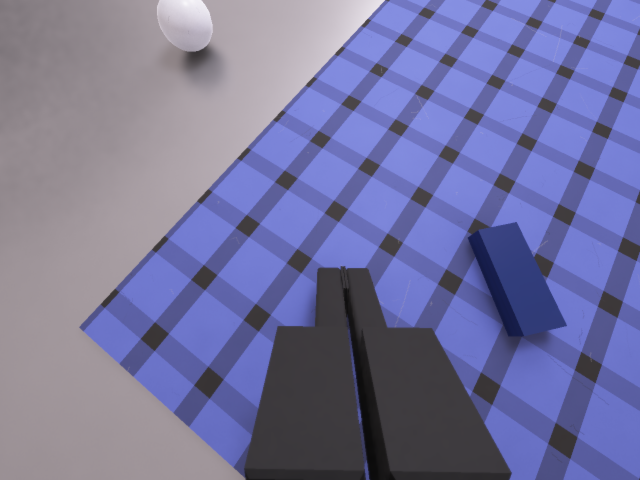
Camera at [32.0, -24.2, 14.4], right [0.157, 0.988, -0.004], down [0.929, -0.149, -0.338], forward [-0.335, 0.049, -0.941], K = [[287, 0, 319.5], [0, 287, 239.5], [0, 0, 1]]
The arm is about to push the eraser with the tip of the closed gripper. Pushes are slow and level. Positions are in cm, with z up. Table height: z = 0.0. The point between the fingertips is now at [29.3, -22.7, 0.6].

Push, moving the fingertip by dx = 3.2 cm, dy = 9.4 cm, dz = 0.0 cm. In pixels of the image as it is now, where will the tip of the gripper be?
[553, 315]

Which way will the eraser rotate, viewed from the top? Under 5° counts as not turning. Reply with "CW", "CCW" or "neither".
CCW
